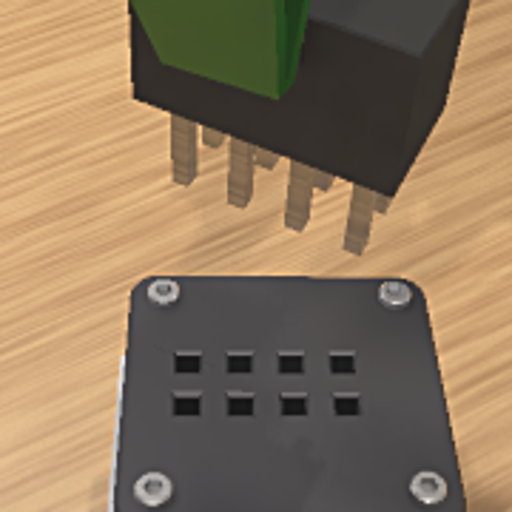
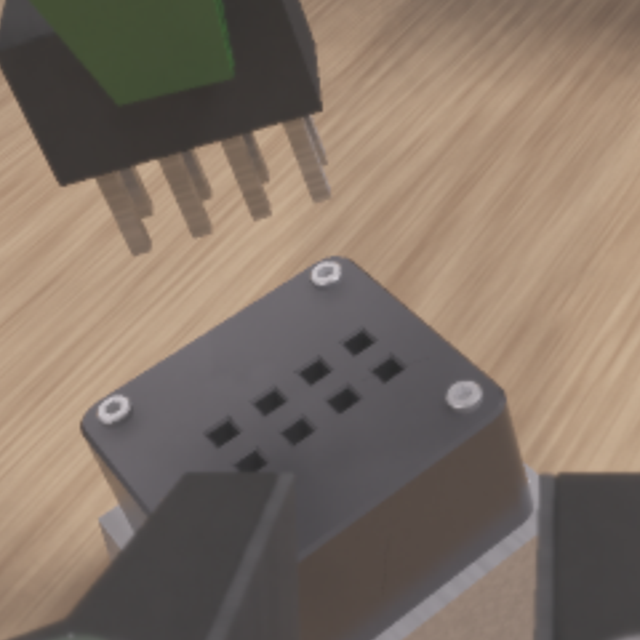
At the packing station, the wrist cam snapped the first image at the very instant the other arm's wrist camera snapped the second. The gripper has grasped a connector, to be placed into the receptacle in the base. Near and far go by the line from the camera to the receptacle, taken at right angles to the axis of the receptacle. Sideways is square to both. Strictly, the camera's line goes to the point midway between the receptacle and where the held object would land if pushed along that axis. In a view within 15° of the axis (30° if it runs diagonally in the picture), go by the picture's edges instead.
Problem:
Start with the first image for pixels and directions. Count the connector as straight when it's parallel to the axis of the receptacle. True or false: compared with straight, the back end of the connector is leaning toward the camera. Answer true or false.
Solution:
true
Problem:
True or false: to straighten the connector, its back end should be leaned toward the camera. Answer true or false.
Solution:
false
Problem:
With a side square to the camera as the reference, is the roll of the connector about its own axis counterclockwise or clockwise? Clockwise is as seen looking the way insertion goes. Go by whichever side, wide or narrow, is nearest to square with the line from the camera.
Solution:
Clockwise
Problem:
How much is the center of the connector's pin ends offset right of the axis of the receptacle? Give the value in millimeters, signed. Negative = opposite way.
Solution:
-0.1
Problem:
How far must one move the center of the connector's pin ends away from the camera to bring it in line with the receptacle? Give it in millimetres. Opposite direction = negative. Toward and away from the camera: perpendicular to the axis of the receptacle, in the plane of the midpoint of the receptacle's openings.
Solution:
-0.1
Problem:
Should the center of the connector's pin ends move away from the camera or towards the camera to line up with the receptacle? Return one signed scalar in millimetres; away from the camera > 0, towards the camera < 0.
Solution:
-0.1
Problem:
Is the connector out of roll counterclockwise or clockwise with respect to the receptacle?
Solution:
Clockwise
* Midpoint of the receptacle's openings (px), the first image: (267, 382)
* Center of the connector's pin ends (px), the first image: (281, 191)
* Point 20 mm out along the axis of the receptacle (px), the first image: (274, 291)
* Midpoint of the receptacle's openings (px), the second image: (306, 399)
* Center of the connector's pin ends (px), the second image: (232, 204)
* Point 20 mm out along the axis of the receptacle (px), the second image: (269, 303)
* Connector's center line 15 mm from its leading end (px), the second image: (192, 112)
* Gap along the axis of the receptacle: 38.4 mm
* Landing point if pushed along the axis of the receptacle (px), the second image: (306, 399)
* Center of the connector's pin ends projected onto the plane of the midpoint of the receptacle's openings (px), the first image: (266, 382)
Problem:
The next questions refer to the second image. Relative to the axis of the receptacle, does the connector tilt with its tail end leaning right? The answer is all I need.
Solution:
No
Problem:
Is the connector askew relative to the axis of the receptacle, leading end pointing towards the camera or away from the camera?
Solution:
Towards
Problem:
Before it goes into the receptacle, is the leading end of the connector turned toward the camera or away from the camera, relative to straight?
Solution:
toward
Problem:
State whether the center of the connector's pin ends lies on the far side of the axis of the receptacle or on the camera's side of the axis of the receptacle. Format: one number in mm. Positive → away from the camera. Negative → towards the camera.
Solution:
0.0
